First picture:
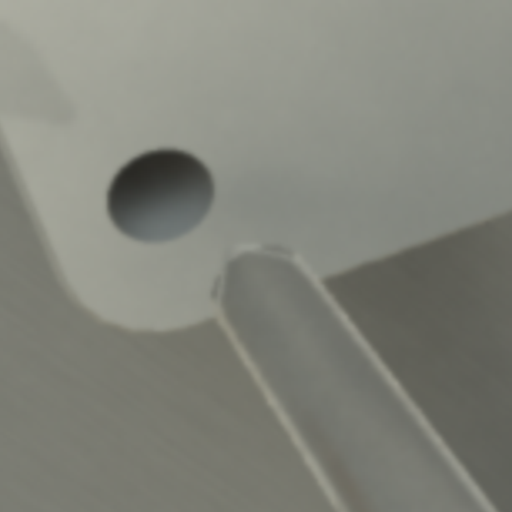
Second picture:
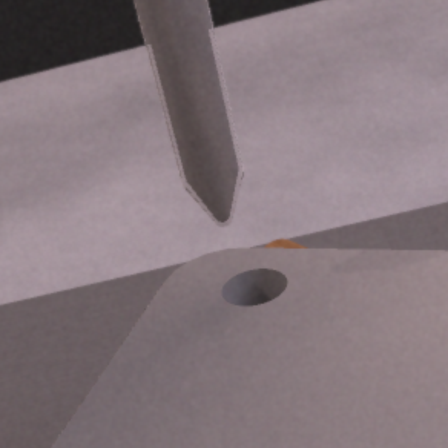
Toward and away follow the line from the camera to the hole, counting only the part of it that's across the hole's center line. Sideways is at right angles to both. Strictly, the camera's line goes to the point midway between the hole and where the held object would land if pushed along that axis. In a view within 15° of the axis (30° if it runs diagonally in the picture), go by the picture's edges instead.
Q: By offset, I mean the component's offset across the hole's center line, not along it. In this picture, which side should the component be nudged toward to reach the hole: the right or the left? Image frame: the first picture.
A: It should be nudged toward the left.
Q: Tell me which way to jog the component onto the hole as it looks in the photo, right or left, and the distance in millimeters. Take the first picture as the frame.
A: Left, 5.0 millimeters
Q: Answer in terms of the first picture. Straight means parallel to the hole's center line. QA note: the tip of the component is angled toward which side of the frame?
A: Left
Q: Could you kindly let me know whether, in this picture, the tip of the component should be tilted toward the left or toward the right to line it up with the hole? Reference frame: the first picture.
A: The tip should be tilted toward the right.
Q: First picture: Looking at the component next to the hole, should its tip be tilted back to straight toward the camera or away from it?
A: Its tip should be tilted back toward the camera.
